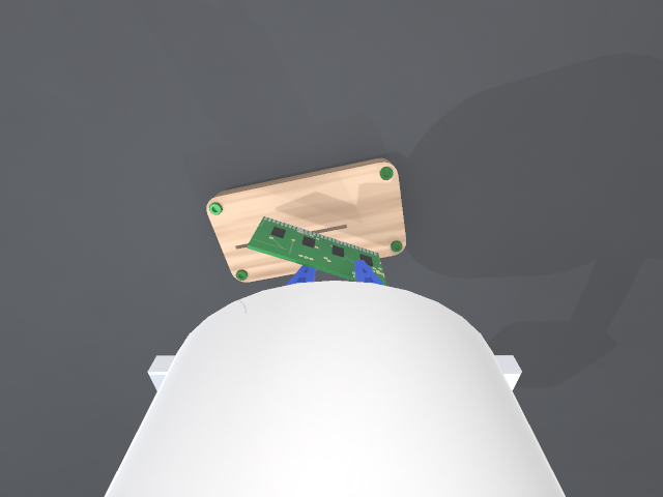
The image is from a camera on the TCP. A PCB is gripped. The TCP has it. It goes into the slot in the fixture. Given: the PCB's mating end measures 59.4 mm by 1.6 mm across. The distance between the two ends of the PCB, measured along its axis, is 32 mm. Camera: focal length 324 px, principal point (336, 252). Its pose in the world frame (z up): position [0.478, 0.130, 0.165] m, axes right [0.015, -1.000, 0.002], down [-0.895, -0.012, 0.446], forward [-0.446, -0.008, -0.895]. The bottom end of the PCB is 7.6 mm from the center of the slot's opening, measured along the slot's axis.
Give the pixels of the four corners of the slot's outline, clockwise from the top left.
(236, 245), (345, 224), (346, 228), (237, 249)

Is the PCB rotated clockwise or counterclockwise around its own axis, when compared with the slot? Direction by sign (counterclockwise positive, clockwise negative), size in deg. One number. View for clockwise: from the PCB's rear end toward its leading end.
-31

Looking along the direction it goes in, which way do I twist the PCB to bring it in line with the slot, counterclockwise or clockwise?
Twist it 31° counterclockwise.

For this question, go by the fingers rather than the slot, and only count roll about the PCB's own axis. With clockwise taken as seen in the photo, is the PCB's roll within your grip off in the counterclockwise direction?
No

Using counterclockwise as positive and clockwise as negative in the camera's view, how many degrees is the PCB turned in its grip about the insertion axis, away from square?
-19°

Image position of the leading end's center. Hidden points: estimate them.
(322, 236)

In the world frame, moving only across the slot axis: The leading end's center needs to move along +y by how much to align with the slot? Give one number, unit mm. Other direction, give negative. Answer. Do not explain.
17

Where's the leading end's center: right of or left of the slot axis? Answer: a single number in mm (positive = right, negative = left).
16

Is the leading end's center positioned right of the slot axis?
Yes

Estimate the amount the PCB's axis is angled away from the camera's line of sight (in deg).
24

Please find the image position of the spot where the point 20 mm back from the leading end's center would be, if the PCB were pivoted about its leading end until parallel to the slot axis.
(320, 254)

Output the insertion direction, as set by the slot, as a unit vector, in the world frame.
[0.00, 0.00, -1.00]

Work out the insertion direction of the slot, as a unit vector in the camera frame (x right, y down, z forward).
[0.00, -0.45, 0.90]

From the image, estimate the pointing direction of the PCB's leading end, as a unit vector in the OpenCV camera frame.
[0.00, -0.45, 0.89]

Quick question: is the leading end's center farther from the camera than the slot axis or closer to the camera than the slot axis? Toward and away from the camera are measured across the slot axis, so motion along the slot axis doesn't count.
Closer

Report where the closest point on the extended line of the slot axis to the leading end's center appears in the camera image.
(288, 243)

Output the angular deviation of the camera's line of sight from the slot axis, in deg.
25

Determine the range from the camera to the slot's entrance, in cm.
17.0 cm

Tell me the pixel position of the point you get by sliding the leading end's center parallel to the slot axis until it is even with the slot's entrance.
(322, 230)
